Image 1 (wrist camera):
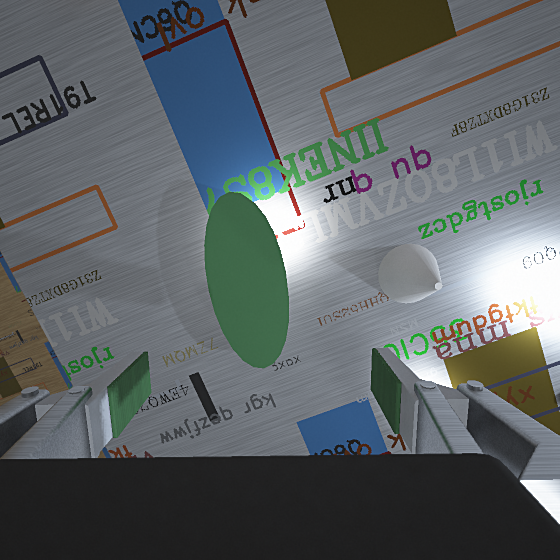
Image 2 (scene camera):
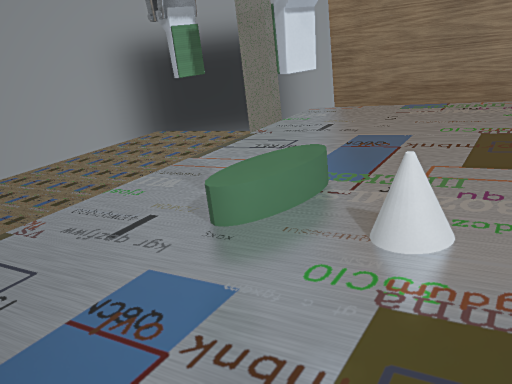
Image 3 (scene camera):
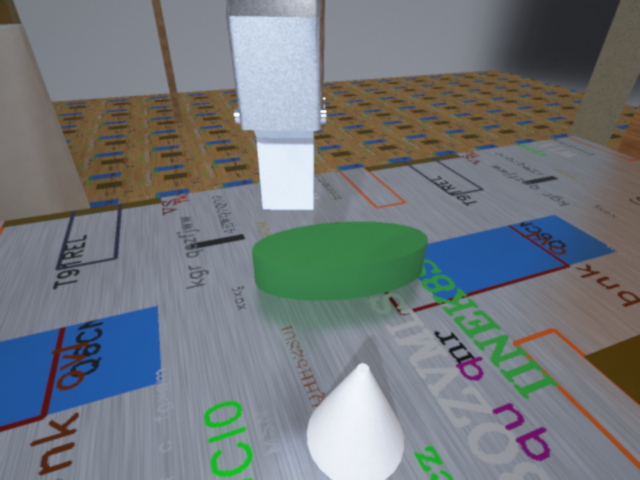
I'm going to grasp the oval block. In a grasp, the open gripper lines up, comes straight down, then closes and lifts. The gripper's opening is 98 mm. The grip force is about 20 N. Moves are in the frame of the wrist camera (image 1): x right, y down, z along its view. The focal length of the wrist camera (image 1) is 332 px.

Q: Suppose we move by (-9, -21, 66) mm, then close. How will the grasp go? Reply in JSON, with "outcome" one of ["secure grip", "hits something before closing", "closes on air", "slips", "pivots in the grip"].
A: {"outcome": "secure grip"}
